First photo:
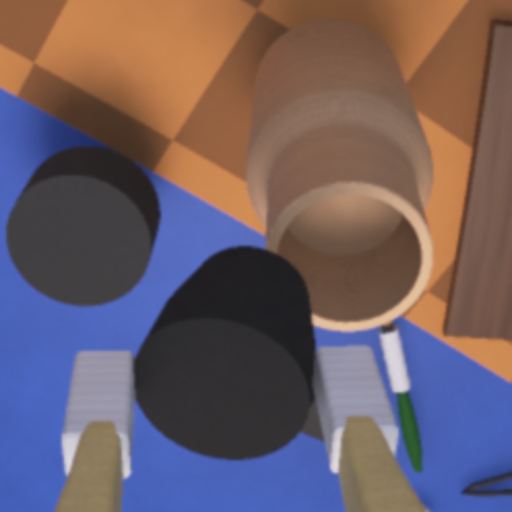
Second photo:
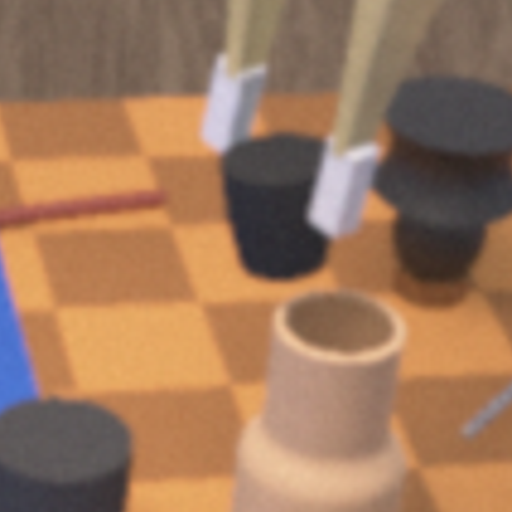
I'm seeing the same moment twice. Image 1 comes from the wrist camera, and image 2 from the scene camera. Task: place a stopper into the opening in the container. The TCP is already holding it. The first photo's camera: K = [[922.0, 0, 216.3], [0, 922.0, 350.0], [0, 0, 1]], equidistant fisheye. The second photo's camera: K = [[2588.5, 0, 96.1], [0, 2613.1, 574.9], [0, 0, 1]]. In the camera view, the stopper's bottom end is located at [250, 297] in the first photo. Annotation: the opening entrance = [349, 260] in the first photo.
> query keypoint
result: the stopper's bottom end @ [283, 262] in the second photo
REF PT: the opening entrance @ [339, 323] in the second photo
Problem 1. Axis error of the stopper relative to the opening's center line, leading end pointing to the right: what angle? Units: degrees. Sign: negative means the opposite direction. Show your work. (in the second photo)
Leading end at [283, 262]
20 mm back along its center line: [280, 188]
If it were straight, that would be at [291, 191]
The difference has a component of 11.3 px to the left
At about 4.07 px/mm, that's 11.3 / 4.07 = 2.8 mm
Its tail end leans asin(2.8 / 20) = 8° that way, so its leading end points to the right
Answer: 8
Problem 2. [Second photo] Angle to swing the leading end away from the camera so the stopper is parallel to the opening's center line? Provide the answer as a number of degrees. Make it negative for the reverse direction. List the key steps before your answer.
If it were straight, the stopper would be seen about 59° from end-on
It's seen about 63° from end-on
Its tail end leans 63 - 59 = 4° further from the camera, so its leading end points nearer to the camera
Answer: 4
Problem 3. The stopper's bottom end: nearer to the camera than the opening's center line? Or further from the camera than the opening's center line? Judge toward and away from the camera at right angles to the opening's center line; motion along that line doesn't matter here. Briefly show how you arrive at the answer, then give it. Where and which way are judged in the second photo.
The second photo: leading end at [283, 262], opening at [339, 323]
The first photo: leading end at [250, 297], opening at [349, 260]
Let g be the gap along the axis, d the offset away from the second photo's camera, and s the offset to the right in the second photo
s ≈ -16.0 mm
In the second photo it looks 13.3 mm out along the axis: 0.85 g + 0.53 d + 0.01 s = 13.3
In the first photo it looks 4.7 mm out along the axis: 0.49 g - 0.74 d - 0.46 s = 4.7
Solving: g = 9.6 mm, d = 10.0 mm
Answer: Further
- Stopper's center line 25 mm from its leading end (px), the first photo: [223, 381]
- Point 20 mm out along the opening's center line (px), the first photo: [355, 316]
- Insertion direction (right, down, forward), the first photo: [0.07, -0.56, 0.82]
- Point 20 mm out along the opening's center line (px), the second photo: [349, 254]
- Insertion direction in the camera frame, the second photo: [-0.06, 0.79, 0.61]
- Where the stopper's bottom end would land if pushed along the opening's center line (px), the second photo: [279, 295]
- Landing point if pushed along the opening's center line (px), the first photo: [252, 271]
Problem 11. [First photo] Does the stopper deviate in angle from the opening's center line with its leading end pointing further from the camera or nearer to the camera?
Nearer
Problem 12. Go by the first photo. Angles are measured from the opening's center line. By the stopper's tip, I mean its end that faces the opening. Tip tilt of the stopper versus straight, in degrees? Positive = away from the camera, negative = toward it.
-3°
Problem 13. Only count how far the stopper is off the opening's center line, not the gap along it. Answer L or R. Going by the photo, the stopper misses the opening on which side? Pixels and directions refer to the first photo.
L
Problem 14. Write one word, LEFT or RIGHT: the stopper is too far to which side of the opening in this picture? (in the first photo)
LEFT
